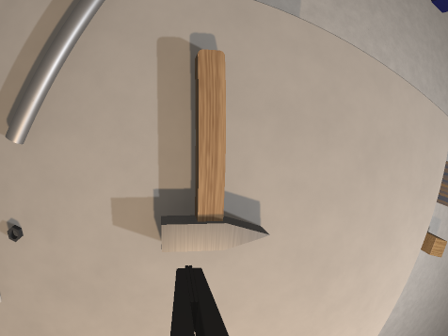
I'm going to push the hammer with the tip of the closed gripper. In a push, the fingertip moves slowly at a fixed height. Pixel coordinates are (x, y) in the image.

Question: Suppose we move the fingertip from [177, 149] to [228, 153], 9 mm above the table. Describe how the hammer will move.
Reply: It slides, and turns clockwise by about 25° (seen from above).
